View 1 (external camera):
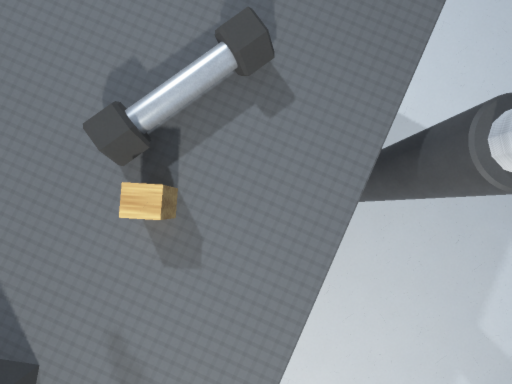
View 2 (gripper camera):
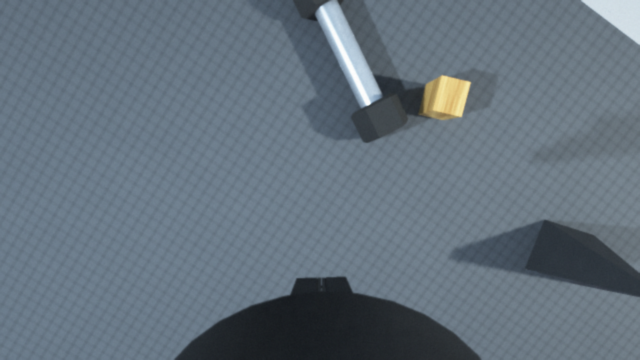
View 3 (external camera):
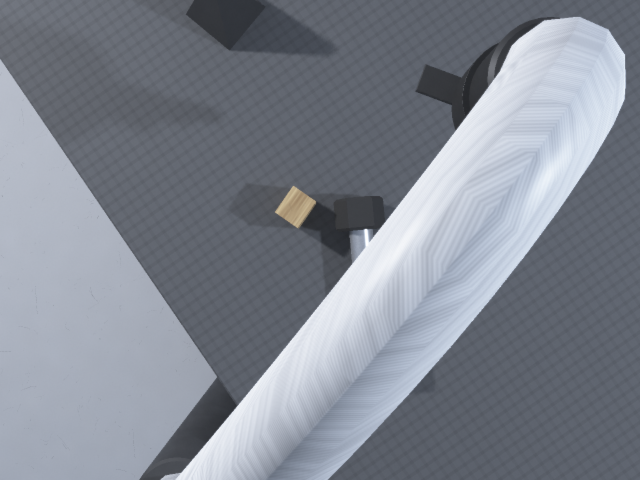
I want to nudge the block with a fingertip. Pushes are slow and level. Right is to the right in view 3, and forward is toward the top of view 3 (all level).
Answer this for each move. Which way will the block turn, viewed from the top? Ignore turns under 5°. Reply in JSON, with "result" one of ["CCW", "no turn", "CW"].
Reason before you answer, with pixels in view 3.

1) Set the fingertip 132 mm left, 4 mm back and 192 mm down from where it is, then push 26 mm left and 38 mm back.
Center of mass: [296, 207]
Path: [318, 157] to [292, 193]
Looking along the push, its line passes 12 mm right of the center of mass.
Pushing on the right turns it counterclockwise.
Answer: {"result": "CCW"}
